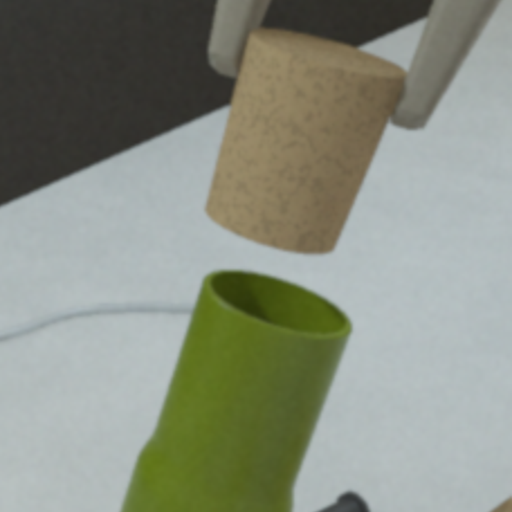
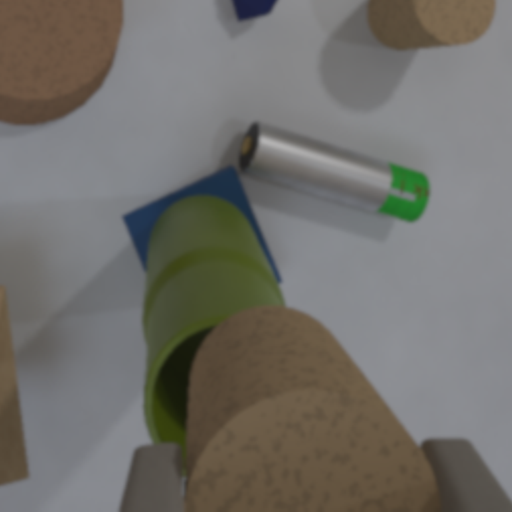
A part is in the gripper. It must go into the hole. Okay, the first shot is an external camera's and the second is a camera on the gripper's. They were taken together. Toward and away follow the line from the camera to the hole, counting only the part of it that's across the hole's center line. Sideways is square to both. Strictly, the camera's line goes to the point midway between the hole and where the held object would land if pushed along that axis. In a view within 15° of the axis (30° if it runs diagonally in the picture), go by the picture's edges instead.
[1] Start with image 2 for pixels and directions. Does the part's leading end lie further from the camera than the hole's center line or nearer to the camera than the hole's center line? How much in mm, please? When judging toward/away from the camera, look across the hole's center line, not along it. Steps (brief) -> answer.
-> Image 2: leading end at [271, 387], hole at [229, 403]
Image 1: leading end at [269, 226], hole at [277, 301]
Let g be the gap along the axis, d the offset away from image 2's camera, and s the offset to the right in image 2
s ≈ 7.7 mm
In image 2 it looks -1.1 mm out along the axis: 0.4 g + 0.91 d - 0.05 s = -1.1
In image 1 it looks 13.9 mm out along the axis: 0.94 g + 0.33 d - 0.05 s = 13.9
Solving: g = 18.3 mm, d = -8.8 mm
Answer: 8.8 mm nearer

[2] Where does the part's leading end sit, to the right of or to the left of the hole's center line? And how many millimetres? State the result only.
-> 7.7 mm right
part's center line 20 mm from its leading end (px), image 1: [300, 135]
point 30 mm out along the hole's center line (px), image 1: [322, 171]
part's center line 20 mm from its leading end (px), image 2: [289, 448]
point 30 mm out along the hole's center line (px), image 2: [245, 492]
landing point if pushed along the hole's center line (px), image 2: [258, 346]
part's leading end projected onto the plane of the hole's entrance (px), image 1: [242, 306]
